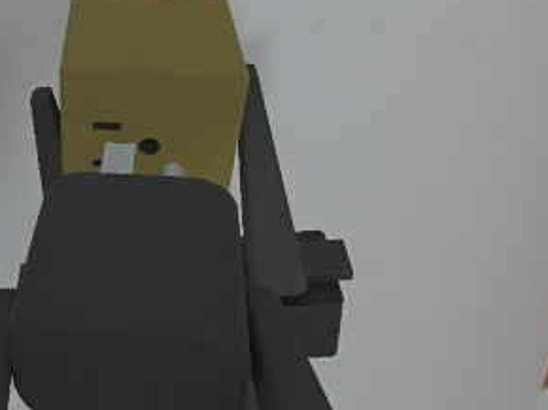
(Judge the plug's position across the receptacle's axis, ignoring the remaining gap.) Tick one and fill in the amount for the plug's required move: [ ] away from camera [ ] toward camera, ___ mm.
Away from camera, 13.5 mm
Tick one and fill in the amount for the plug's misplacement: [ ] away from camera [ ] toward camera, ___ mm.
Toward camera, 13.5 mm
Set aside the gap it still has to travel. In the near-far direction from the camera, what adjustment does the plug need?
Move it farther from the camera.
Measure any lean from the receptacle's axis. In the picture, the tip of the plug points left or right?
right
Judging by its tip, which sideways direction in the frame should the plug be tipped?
Left
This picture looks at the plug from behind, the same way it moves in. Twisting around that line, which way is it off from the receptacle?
Counterclockwise.
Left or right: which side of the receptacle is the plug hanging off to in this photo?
right
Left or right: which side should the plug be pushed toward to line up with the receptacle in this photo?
left
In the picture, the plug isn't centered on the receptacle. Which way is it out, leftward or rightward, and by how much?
Rightward, 4.4 mm
